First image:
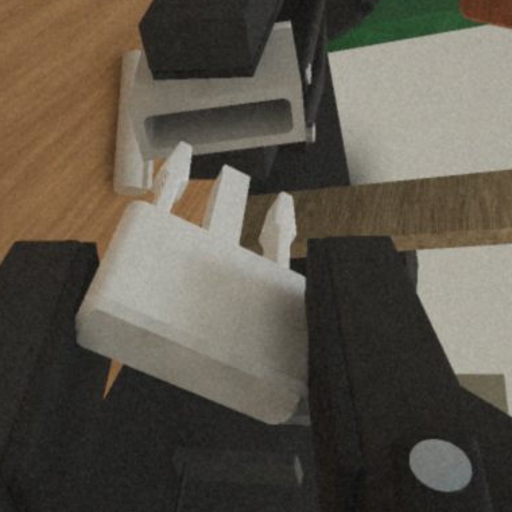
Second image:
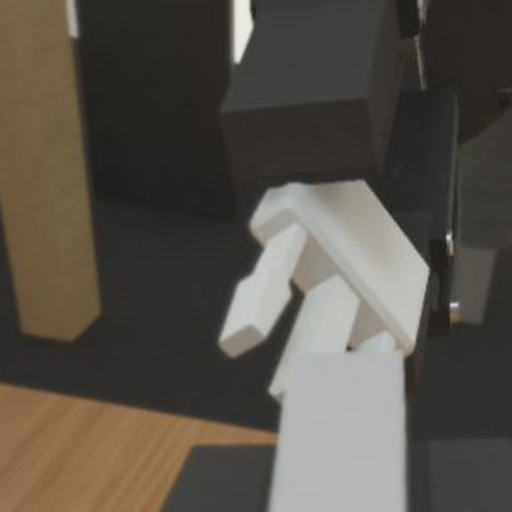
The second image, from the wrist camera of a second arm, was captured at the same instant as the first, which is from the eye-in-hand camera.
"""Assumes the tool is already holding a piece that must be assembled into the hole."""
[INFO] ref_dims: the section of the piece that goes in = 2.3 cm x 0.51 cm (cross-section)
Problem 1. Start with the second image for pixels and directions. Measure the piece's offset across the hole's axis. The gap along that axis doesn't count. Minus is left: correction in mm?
6.6 mm

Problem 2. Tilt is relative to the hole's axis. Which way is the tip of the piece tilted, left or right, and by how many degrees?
Left, 8 degrees

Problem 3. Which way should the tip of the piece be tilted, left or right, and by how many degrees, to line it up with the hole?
Right, 8 degrees

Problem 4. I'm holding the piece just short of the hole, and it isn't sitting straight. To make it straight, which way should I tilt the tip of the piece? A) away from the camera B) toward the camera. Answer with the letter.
A

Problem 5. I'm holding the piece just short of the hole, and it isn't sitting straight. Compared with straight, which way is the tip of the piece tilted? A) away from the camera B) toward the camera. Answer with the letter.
B

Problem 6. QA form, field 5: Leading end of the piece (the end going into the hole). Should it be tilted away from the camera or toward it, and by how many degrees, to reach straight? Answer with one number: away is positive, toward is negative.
4°
